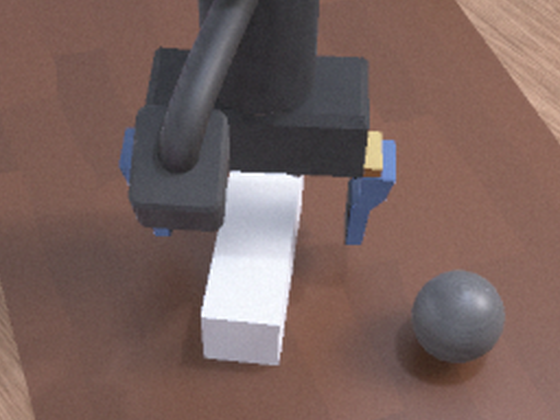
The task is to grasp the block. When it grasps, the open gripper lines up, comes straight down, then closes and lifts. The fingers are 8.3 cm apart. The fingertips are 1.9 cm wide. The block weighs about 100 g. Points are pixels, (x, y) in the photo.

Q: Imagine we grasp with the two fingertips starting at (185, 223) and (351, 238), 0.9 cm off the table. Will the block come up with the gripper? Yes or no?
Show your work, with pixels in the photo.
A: Way in: clear.
The fingers overlap it by 2.3 cm from their tips.
Width at the pads: 3.4 cm
Once gripped, the pads press on it head-on.
Weight: about 100 g
Center of mass: (255, 254), 2.1 cm horizontally from the middle of where it's gripped
The pads can hold that.
Answer: Yes
